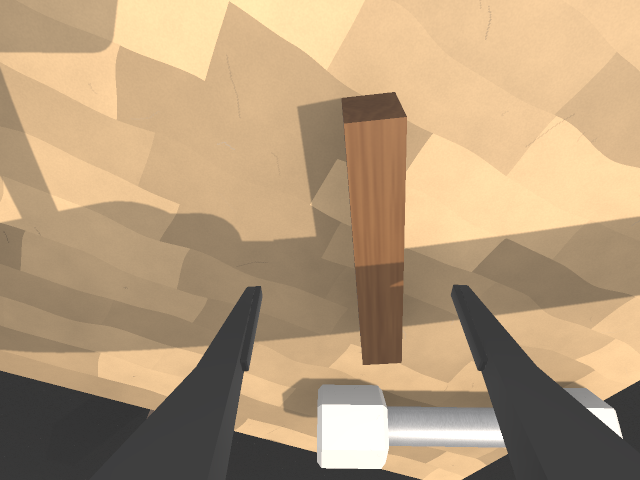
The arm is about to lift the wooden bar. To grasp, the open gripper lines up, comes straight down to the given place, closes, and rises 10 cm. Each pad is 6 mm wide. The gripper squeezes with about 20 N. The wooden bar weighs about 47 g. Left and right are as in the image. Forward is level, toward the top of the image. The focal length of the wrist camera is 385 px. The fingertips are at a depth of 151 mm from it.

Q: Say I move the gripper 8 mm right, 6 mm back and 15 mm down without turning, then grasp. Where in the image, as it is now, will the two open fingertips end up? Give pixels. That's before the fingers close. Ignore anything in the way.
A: [285, 277] and [458, 275]

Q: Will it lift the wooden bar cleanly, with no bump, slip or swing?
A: No.
